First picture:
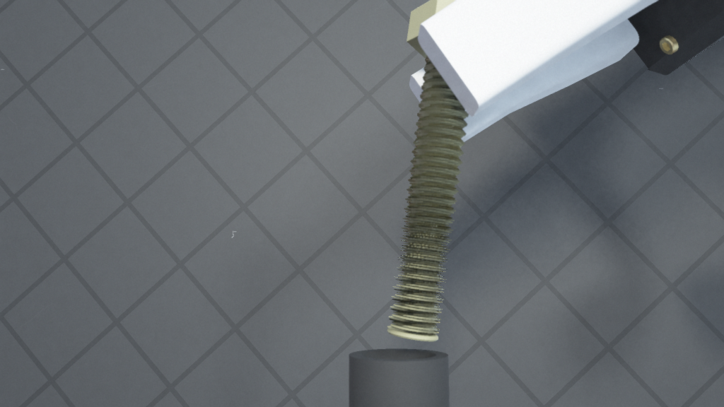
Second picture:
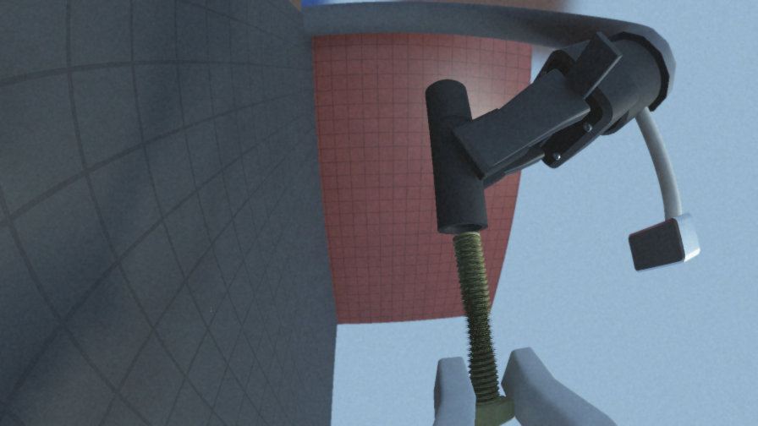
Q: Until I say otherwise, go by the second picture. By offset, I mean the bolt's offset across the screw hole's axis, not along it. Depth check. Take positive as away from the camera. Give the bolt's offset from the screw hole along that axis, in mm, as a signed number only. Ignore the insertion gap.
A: -3.0

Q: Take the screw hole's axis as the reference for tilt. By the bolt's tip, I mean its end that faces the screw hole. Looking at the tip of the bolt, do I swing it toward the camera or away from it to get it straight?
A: Toward

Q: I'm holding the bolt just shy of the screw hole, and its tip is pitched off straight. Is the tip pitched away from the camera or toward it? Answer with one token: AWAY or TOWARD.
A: AWAY

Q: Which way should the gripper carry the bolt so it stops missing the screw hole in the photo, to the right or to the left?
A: It should carry it to the left.

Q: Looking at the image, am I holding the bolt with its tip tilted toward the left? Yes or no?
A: Yes

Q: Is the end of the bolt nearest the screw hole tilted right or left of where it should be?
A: left

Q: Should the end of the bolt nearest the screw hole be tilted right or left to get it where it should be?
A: right
